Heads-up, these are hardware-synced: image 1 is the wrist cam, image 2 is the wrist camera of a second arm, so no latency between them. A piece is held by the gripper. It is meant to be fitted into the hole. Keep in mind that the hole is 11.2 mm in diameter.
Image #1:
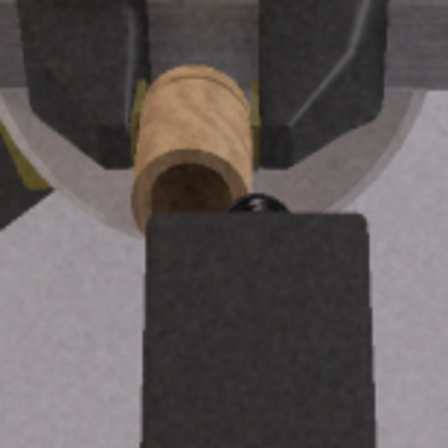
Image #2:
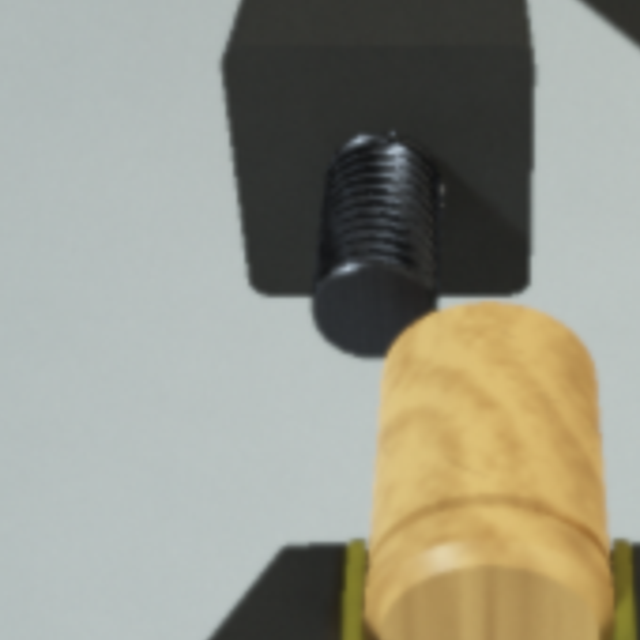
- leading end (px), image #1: x=257, y=227
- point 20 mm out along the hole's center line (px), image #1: x=185, y=293
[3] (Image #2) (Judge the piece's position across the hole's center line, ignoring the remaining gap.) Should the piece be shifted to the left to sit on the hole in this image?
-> No
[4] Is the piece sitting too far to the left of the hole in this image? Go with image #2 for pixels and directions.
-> Yes
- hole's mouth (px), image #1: x=191, y=205
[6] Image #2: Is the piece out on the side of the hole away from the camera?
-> No
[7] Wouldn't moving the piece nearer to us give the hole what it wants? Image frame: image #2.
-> No
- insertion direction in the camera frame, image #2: [0.00, 0.69, -0.73]
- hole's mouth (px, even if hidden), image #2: x=489, y=386
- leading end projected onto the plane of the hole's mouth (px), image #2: x=368, y=375
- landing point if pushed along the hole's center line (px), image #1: x=257, y=197
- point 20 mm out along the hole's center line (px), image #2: x=489, y=226
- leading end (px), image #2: x=373, y=314
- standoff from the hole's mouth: 7.0 mm
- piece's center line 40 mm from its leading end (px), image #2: x=394, y=45
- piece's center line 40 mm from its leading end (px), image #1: x=258, y=428
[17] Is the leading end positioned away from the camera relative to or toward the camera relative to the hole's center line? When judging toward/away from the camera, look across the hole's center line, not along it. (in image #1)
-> toward
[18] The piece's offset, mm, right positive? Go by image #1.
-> 8.7 mm
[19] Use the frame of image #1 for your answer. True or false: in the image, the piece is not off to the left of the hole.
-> True
